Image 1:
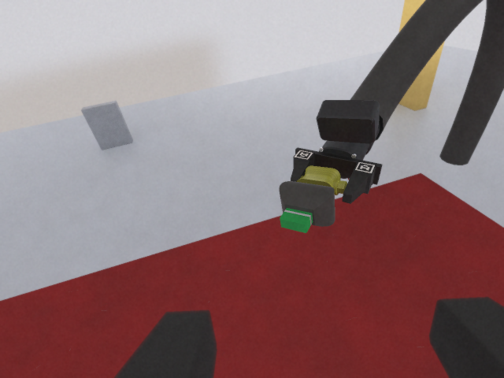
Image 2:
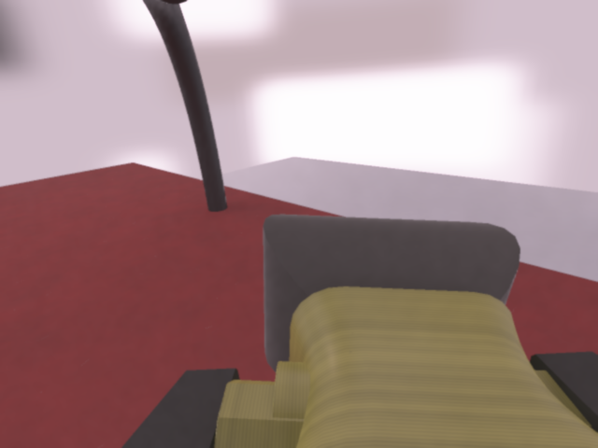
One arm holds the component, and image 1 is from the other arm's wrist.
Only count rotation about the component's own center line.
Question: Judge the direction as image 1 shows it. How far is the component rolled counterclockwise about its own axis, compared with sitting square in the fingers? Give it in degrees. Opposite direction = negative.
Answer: 7.2

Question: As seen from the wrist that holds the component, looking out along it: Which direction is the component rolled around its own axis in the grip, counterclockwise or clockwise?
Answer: clockwise
